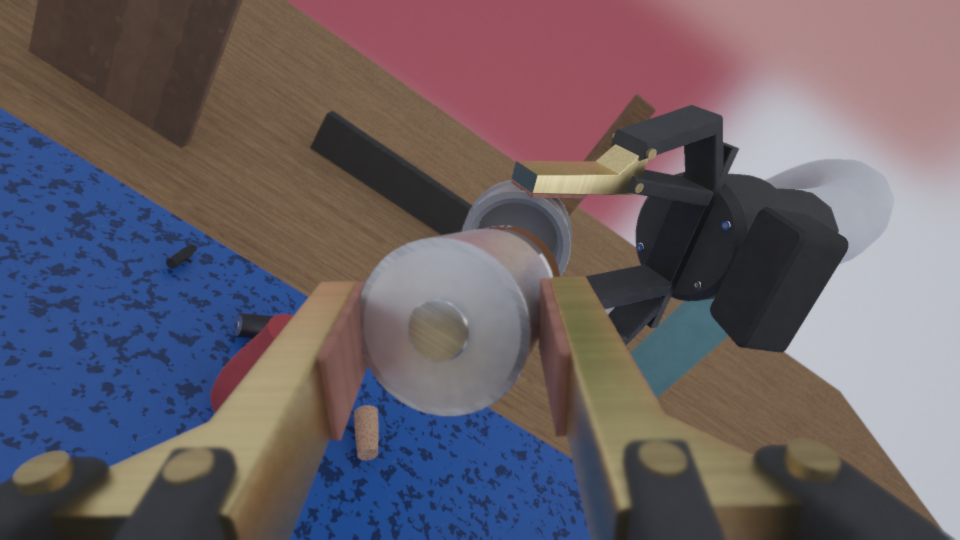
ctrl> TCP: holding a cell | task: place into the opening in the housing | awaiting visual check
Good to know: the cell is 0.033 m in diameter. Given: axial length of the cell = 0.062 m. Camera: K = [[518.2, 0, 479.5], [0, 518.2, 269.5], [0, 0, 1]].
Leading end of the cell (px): (504, 281)
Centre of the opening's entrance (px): (514, 246)
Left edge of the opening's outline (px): (472, 245)
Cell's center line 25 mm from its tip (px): (484, 295)
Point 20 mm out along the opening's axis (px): (511, 258)
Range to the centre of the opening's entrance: 20.9 cm
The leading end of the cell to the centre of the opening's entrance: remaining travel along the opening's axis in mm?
Hard to tell from nearly end-on: probably 54 to 76 mm. A look from the side would help.
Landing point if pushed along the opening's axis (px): (514, 240)
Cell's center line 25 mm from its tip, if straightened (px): (496, 310)
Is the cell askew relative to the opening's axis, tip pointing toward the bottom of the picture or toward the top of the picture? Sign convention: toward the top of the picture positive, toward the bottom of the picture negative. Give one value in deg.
-8
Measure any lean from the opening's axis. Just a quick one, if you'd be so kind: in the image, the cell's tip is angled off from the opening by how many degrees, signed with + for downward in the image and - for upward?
+8°
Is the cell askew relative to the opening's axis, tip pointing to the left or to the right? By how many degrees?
Right, 7 deg
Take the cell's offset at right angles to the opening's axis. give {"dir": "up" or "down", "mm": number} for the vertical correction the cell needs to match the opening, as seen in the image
{"dir": "down", "mm": 2.2}
